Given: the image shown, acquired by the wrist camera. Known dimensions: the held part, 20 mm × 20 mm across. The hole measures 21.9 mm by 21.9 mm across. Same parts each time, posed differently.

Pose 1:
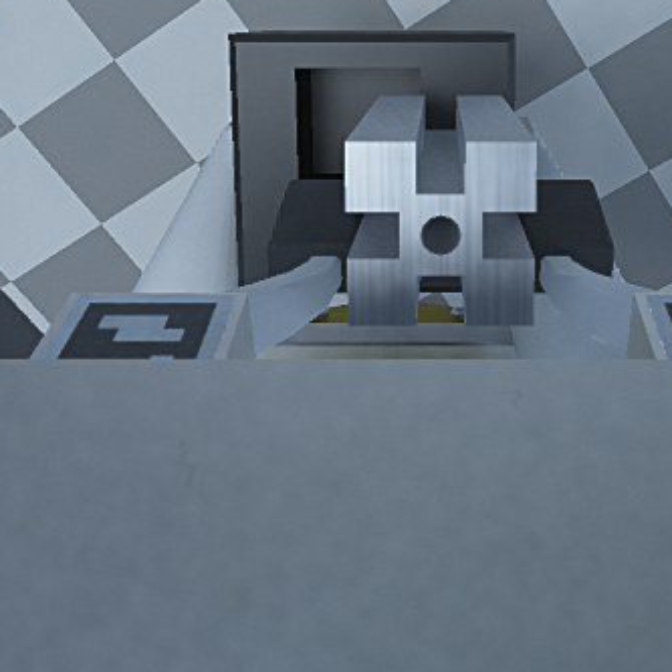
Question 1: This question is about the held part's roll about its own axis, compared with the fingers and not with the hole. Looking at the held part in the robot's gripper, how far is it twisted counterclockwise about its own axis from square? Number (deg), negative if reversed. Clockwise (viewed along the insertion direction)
0
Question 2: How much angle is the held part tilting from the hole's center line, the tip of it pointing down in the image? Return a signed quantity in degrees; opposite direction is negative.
0
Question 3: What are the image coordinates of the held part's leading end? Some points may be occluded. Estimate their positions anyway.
(440,156)
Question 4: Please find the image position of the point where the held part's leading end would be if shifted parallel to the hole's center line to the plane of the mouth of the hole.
(440,147)
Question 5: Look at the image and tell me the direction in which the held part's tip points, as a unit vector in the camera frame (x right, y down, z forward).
[0.00, -0.18, 0.98]

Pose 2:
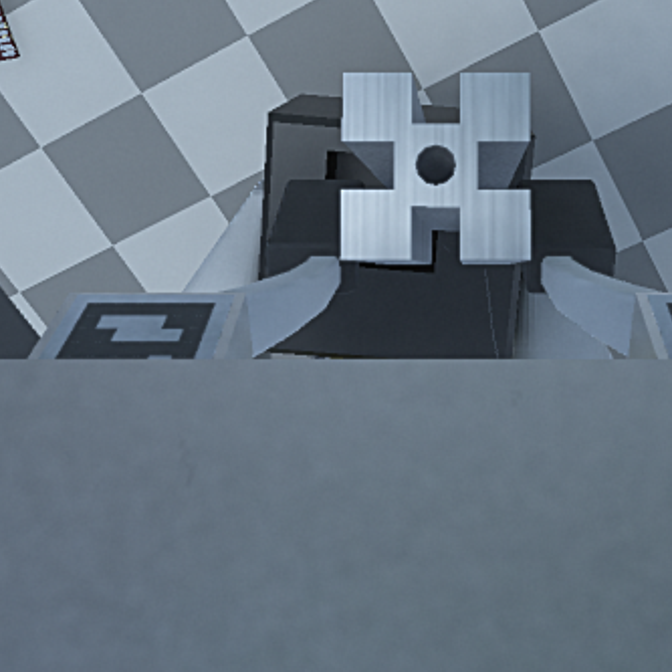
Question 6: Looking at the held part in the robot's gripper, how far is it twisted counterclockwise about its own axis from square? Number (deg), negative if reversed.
0
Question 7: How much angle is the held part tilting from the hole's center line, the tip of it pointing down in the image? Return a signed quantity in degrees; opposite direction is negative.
+16
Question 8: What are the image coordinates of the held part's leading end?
(447,204)
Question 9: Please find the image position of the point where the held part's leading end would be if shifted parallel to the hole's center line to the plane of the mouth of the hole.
(446,184)
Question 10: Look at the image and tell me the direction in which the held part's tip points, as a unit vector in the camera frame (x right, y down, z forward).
[0.03, 0.10, 0.99]

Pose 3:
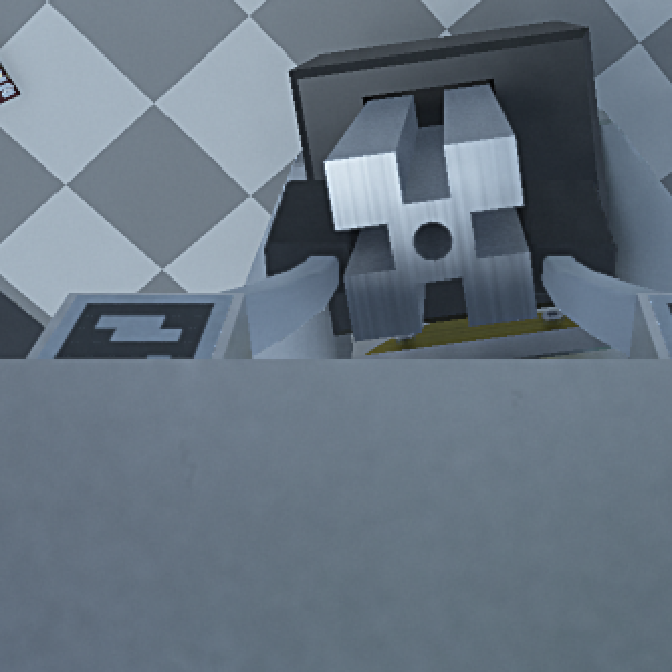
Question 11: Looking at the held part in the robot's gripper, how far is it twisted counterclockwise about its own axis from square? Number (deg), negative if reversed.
+8
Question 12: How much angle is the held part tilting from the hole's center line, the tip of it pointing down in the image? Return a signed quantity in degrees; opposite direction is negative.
0
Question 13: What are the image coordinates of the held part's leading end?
(437,152)
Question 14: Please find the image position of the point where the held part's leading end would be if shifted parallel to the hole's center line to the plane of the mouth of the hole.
(437,151)
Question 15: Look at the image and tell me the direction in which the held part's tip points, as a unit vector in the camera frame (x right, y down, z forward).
[0.00, -0.20, 0.98]

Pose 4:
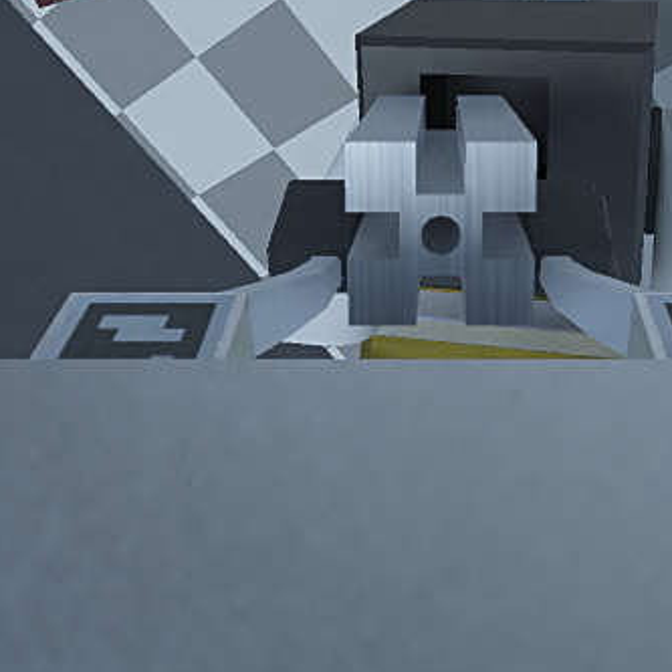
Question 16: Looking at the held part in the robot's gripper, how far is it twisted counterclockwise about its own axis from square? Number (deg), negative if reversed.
0
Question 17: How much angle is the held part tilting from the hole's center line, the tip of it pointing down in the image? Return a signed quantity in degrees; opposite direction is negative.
+10
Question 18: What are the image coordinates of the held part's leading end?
(440,156)
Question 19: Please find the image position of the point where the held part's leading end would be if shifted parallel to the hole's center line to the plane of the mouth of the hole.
(449,144)
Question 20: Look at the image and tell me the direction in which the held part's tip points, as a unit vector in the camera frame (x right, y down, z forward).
[0.00, -0.18, 0.98]

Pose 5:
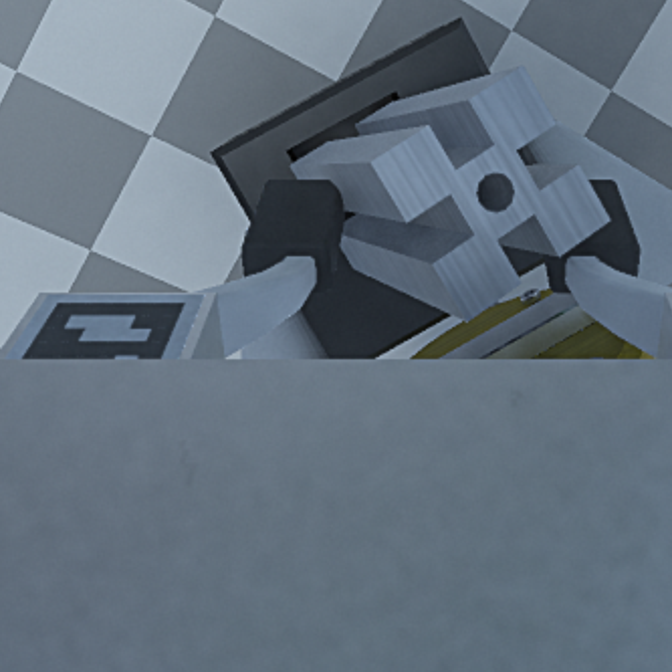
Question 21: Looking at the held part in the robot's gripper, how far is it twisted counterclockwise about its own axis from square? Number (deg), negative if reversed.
+32
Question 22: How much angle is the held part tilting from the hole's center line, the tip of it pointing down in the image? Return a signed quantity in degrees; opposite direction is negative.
+5
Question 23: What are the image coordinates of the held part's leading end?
(372,185)
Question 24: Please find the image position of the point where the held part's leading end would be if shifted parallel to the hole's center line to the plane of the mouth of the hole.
(369,178)
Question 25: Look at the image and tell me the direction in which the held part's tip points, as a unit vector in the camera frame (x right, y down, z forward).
[-0.30, -0.01, 0.95]

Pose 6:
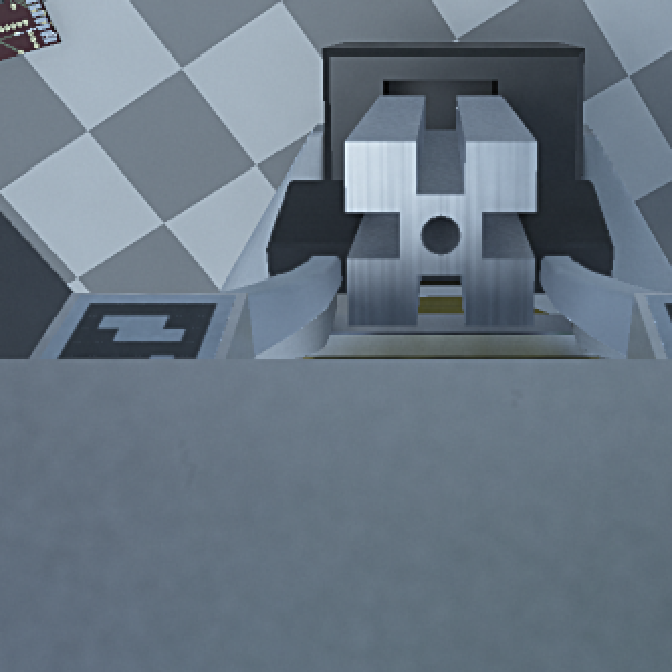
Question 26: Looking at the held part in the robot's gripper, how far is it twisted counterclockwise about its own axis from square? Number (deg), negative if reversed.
0
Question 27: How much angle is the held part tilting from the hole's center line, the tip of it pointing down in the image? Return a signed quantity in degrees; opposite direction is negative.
0
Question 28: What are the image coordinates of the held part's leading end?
(440,156)
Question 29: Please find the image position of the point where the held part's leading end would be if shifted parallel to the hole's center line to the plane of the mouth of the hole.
(440,137)
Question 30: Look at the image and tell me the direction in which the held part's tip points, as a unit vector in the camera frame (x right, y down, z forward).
[0.00, -0.18, 0.98]

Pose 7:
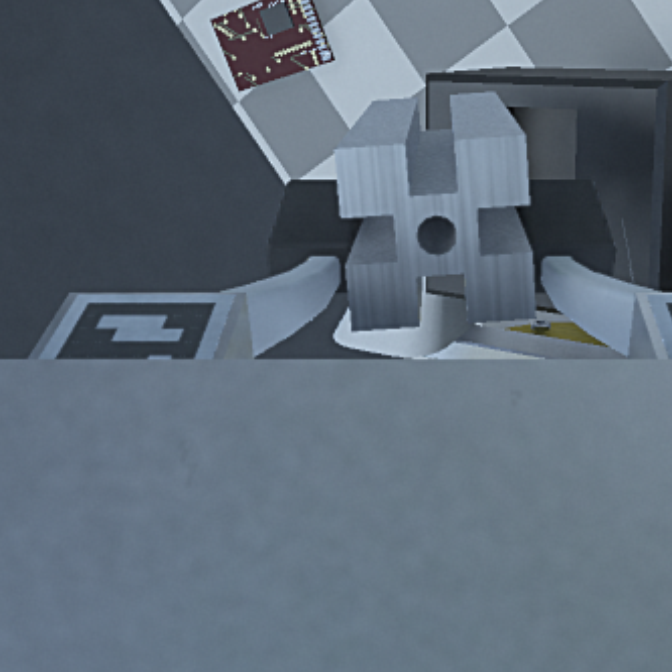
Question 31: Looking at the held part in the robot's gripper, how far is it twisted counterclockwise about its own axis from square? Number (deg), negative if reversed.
+4
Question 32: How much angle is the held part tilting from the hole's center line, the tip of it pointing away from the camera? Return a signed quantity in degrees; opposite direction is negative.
+27
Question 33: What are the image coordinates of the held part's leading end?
(438,156)
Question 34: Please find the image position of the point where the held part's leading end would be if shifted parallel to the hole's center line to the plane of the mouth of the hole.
(515,137)
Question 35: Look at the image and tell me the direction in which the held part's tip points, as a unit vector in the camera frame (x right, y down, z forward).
[0.00, -0.18, 0.98]

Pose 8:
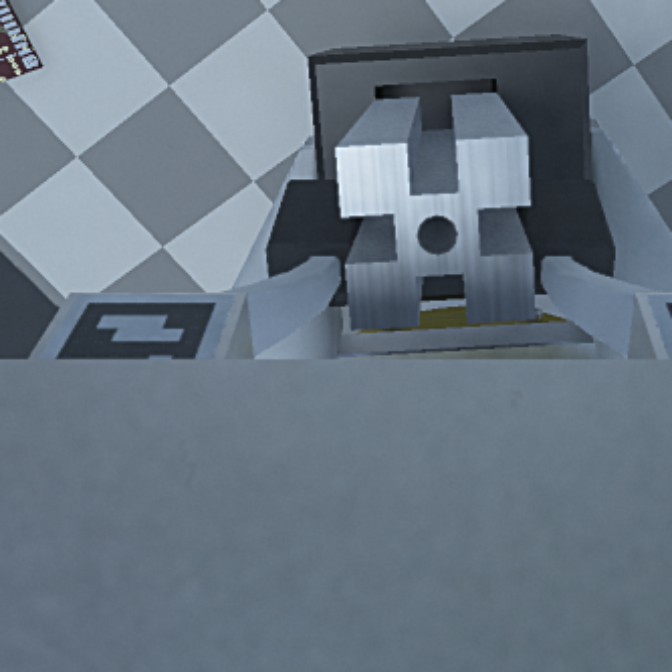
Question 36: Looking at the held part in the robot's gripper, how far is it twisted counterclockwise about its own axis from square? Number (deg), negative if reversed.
+4
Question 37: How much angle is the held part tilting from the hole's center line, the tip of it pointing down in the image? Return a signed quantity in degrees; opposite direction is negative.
0
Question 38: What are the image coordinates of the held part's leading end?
(439,156)
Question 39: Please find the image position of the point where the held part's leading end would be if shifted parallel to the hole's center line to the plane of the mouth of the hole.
(439,145)
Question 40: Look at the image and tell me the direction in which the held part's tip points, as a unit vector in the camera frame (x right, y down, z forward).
[0.00, -0.18, 0.98]
